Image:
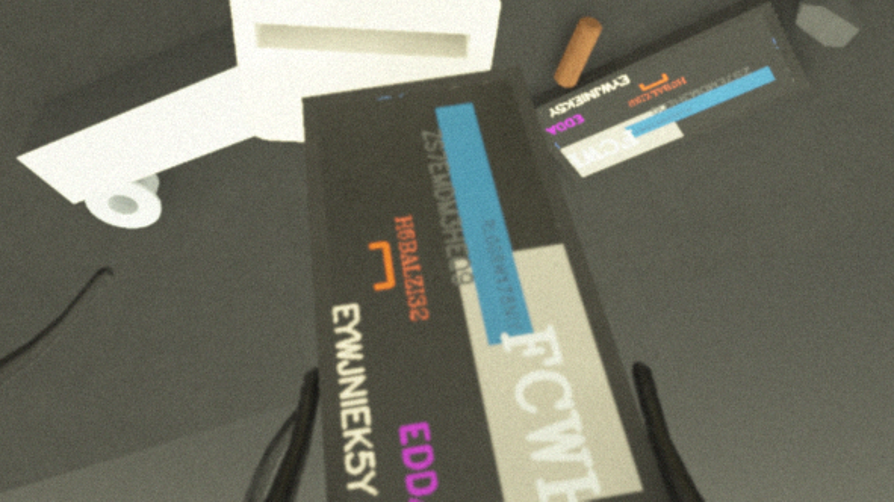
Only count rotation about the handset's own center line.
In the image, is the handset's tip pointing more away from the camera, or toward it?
away
